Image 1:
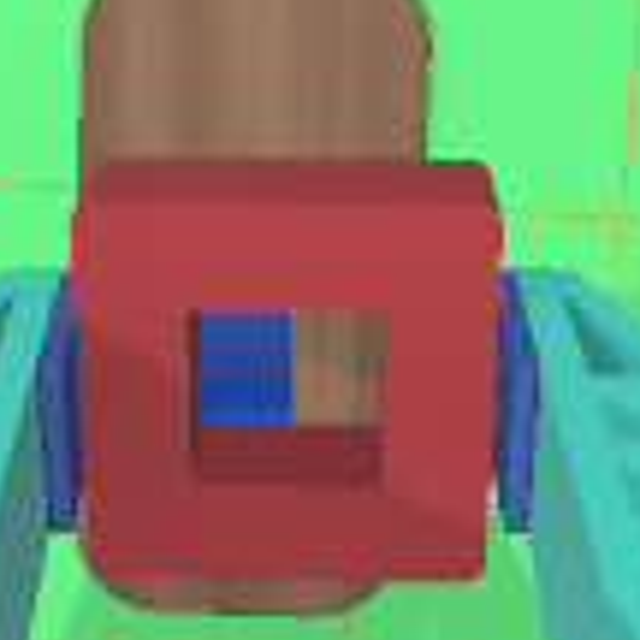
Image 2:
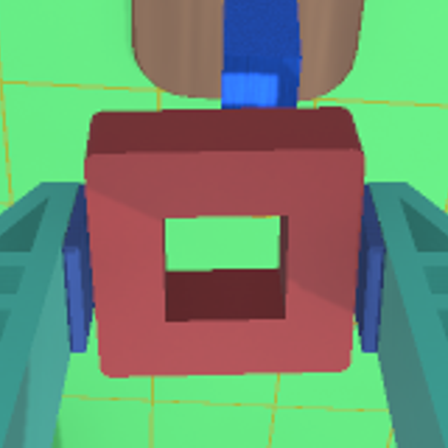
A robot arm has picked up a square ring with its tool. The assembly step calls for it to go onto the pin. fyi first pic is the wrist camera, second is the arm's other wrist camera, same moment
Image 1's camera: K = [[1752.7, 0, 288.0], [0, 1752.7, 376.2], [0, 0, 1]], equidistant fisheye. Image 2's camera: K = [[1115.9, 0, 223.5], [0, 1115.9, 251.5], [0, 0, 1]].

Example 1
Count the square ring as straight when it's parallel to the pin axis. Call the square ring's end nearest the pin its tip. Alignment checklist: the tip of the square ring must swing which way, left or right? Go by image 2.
right
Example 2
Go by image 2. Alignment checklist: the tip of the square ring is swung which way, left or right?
left
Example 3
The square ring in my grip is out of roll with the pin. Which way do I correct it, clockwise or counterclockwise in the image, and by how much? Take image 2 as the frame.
Clockwise, by 3°.
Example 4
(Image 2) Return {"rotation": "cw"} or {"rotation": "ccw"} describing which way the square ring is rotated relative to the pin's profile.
{"rotation": "ccw"}
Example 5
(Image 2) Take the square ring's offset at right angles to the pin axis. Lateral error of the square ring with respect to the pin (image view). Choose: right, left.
Left
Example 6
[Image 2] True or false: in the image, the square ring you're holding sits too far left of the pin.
True
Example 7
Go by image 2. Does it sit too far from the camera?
Yes.
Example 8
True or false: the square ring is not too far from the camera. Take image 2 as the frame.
False
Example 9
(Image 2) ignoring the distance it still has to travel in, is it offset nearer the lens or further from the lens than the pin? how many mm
further from the lens, 11 mm
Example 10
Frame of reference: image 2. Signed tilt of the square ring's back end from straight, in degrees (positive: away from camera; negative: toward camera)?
-9°
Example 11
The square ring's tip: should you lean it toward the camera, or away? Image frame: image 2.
toward
